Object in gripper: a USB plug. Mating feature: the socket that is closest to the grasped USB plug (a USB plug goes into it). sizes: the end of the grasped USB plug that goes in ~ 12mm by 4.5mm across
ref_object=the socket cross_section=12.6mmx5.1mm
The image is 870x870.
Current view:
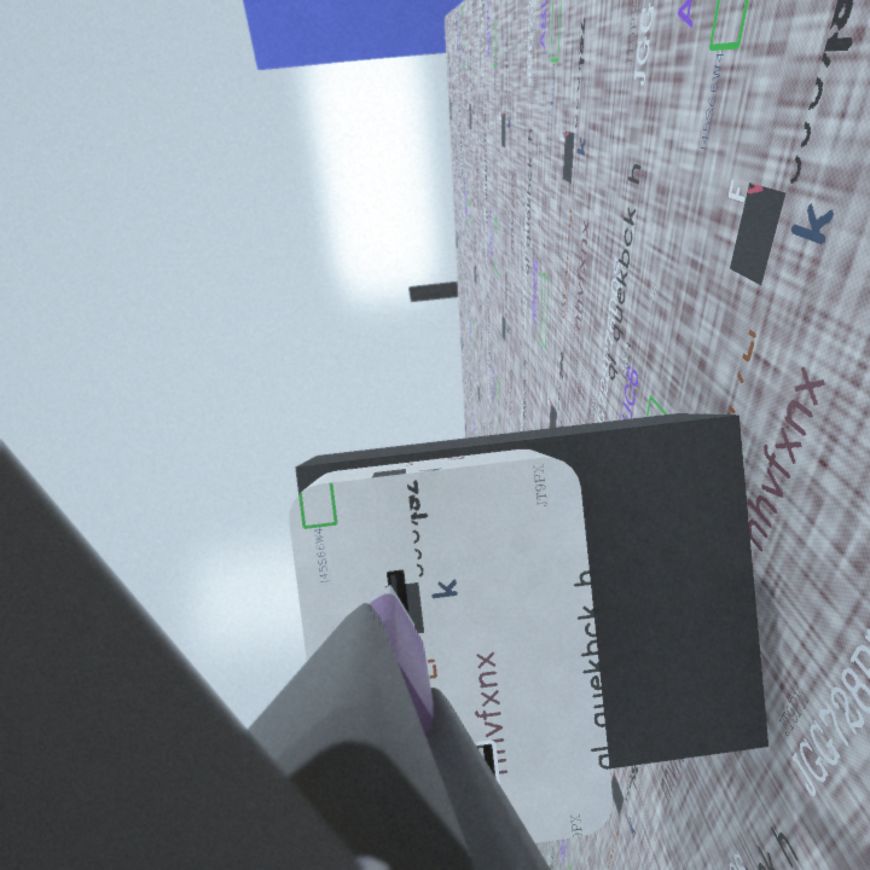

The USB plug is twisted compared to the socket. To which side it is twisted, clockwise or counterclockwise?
Counterclockwise
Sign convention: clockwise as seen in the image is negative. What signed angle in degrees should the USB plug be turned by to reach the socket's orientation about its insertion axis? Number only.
-24
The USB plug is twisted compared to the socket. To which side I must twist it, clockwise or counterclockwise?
Clockwise
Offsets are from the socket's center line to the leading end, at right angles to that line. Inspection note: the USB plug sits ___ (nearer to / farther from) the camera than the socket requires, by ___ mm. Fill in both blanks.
Nearer to, 1.7 mm
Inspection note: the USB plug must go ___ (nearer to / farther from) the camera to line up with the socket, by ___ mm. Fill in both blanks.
Farther from, 1.7 mm
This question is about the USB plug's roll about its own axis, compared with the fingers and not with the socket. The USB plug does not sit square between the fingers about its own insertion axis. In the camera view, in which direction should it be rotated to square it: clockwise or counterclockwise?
Counterclockwise
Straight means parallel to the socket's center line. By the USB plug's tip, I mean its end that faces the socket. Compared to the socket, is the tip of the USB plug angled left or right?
Left.
